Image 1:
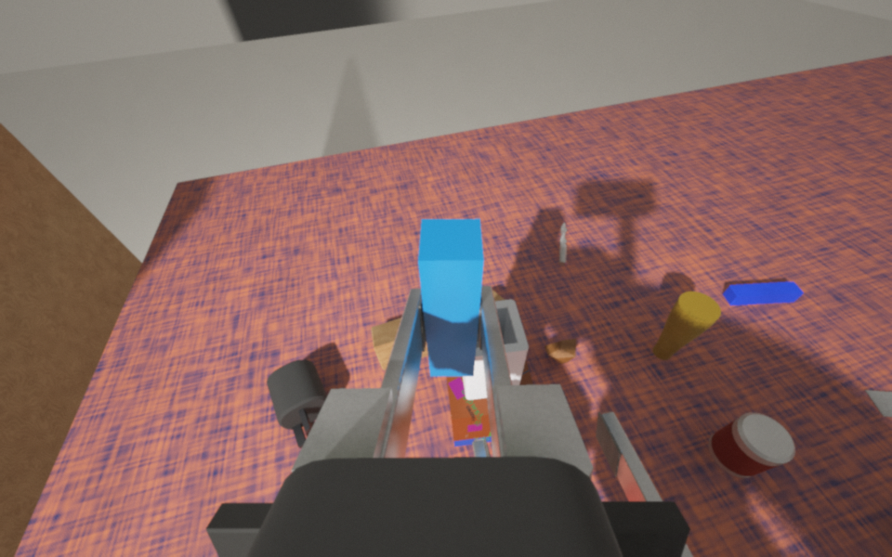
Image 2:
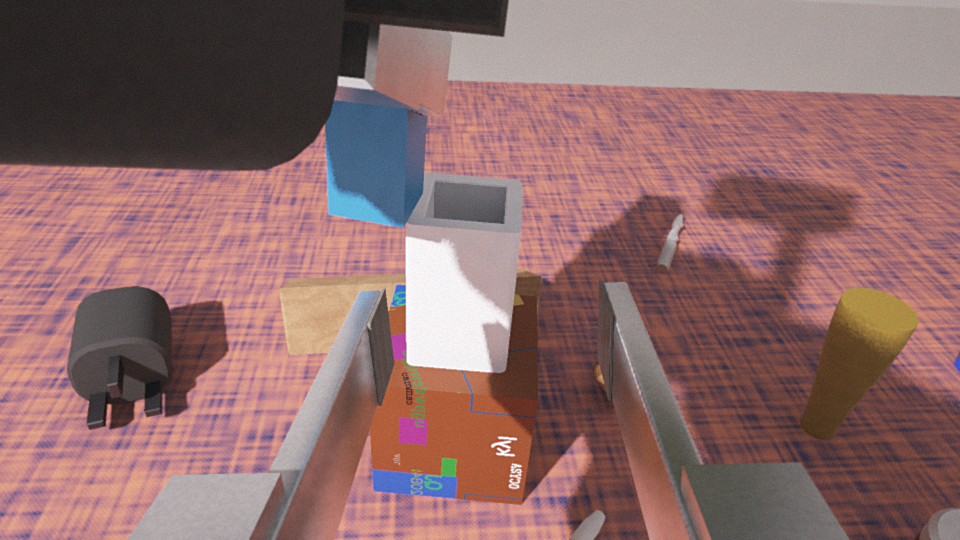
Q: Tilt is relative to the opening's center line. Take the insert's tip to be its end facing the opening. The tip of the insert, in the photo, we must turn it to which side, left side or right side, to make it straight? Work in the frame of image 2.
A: right

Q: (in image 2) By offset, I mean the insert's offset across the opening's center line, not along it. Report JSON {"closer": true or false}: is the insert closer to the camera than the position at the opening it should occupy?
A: {"closer": true}

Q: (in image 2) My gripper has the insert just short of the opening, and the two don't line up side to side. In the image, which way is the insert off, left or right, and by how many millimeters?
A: Left, 28.9 mm

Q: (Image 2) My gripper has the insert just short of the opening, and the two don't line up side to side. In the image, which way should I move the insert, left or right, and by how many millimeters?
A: Right, 28.9 mm

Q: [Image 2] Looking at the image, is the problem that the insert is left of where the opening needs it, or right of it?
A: It's left of it.

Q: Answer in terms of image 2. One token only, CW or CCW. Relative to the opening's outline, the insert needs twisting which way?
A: CCW

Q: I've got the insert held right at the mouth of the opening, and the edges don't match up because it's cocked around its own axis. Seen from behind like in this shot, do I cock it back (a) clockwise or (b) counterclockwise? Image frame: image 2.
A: b
